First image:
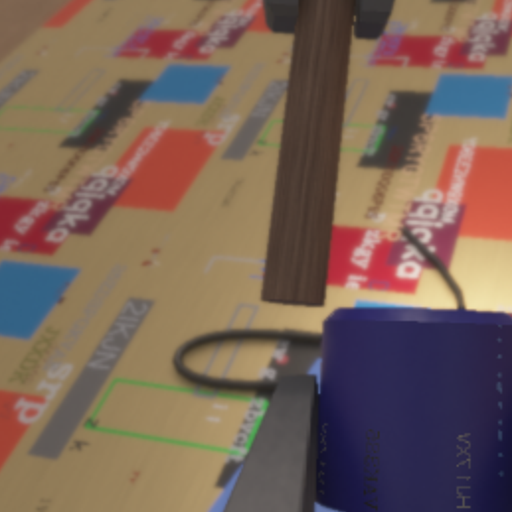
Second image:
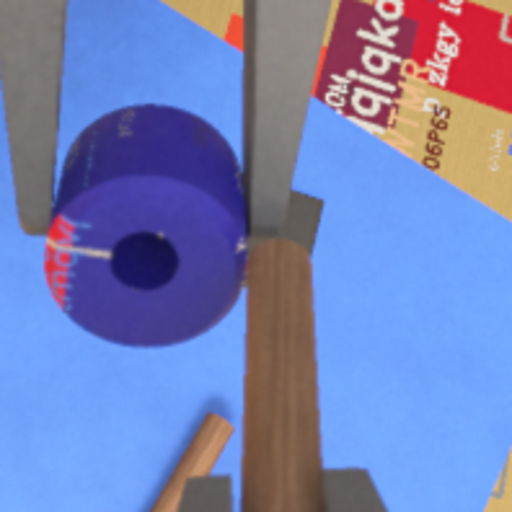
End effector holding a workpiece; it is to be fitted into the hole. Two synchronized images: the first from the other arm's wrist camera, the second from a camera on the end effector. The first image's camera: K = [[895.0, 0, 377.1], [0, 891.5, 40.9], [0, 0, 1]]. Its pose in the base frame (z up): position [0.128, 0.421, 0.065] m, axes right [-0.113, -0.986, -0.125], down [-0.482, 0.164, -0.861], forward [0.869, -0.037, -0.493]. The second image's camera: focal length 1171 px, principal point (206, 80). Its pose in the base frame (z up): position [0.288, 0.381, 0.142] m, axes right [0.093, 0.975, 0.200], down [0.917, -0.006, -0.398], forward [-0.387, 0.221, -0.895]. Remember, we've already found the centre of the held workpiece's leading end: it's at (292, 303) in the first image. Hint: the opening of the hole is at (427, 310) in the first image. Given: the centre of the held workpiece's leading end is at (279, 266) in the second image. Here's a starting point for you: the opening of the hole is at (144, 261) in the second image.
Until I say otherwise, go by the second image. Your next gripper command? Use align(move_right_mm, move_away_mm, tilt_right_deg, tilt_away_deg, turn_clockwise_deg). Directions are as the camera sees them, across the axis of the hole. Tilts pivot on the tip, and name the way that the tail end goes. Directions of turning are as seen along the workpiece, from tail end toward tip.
align(-23.1, -1.1, 3, -2, 0)
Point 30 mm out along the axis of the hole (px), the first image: (429, 139)
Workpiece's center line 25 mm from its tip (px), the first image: (308, 161)
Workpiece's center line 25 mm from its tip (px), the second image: (280, 363)
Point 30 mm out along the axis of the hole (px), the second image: (135, 374)
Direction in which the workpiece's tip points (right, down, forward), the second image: [0.05, -0.45, 0.89]
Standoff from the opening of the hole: 1 mm
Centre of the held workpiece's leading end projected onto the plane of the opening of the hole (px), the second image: (279, 264)
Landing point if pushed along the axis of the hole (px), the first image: (292, 306)
